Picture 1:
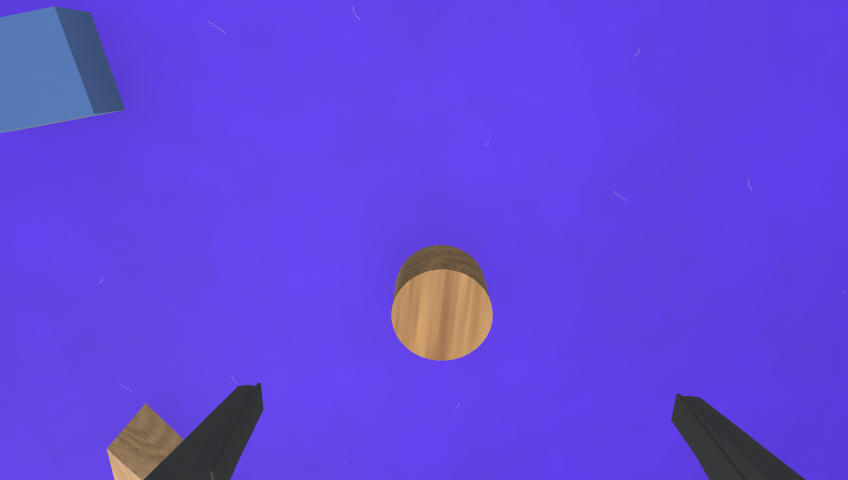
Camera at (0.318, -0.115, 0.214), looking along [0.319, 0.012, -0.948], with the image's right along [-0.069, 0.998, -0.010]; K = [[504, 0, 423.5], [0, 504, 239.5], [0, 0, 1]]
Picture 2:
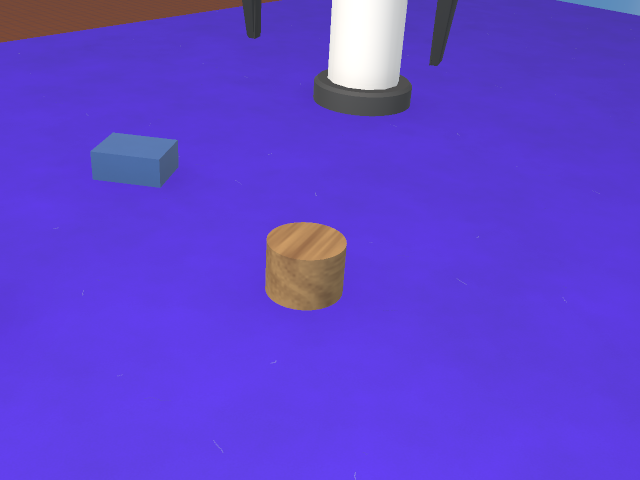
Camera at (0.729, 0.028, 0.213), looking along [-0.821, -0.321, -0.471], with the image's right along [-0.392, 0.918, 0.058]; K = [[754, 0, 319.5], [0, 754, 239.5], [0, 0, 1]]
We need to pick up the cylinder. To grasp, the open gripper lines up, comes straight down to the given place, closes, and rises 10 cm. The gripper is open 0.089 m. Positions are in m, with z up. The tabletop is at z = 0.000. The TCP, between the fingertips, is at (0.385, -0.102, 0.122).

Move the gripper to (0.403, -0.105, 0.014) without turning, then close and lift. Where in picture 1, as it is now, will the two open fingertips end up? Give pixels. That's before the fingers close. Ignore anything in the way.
(335, 276) and (541, 281)

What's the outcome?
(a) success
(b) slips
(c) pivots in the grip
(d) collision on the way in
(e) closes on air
a
